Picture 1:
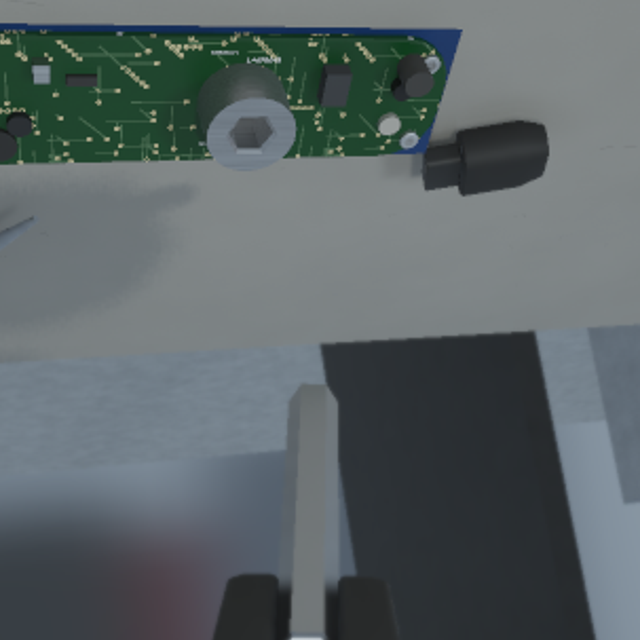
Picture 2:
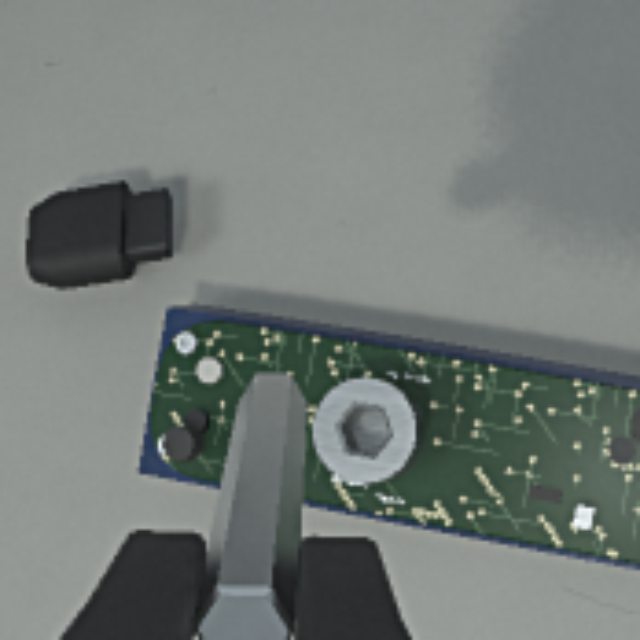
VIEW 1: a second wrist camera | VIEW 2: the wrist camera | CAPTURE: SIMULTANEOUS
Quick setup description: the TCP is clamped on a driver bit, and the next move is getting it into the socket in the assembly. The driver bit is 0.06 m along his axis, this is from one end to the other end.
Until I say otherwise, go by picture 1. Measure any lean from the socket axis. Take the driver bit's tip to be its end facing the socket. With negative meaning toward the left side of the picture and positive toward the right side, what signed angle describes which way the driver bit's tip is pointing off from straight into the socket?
+9.4°

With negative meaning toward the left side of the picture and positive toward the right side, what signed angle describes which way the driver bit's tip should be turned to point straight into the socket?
-9.4°

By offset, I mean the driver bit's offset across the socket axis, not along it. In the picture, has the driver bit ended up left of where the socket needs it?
Yes

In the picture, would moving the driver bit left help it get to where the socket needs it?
No

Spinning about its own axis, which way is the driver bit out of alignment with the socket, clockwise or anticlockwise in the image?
It's out anticlockwise.

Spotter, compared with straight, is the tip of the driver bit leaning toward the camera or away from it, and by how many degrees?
Away from the camera, 23.3°
